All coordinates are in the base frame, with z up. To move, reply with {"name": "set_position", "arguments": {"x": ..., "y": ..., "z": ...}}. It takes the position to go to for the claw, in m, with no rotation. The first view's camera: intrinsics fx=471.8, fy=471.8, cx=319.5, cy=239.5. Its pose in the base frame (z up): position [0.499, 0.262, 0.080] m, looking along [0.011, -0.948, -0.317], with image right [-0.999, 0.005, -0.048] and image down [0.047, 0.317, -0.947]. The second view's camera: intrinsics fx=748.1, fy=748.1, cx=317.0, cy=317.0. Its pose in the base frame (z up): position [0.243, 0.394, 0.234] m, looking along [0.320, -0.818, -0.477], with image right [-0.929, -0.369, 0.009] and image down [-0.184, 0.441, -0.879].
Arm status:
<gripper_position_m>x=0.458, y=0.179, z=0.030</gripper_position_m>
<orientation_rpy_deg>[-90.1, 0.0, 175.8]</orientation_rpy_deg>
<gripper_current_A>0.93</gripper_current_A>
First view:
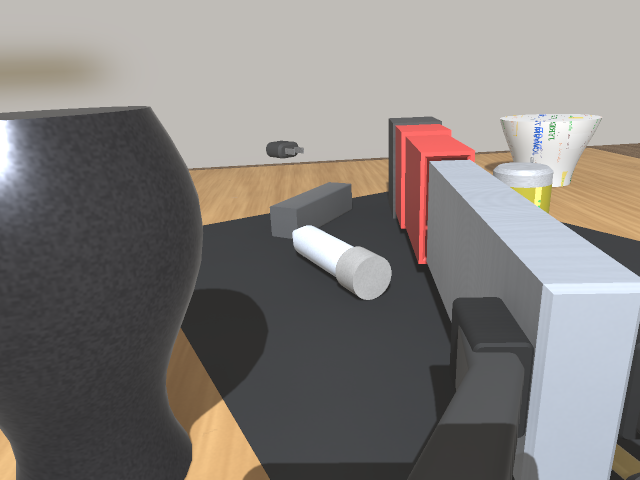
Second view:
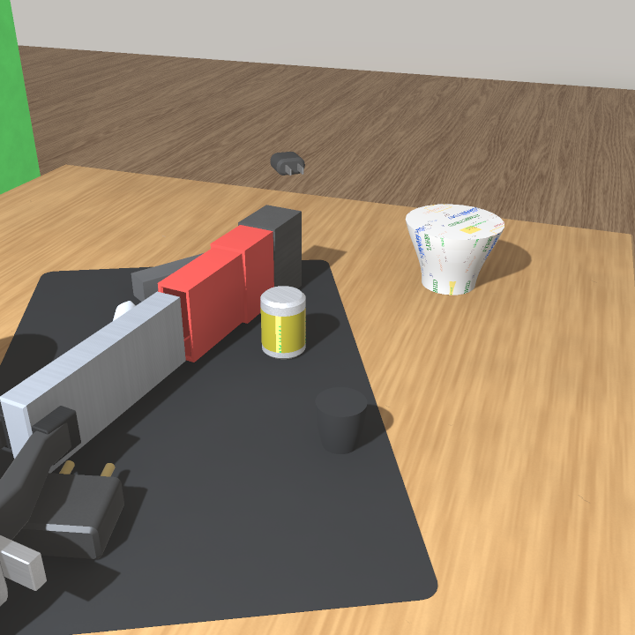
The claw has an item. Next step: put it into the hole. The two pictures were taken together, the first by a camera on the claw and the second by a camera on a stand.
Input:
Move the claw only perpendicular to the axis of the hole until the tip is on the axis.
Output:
{"name": "set_position", "arguments": {"x": 0.458, "y": 0.179, "z": 0.030}}

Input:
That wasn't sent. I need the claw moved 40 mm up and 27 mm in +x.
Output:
{"name": "set_position", "arguments": {"x": 0.485, "y": 0.179, "z": 0.070}}
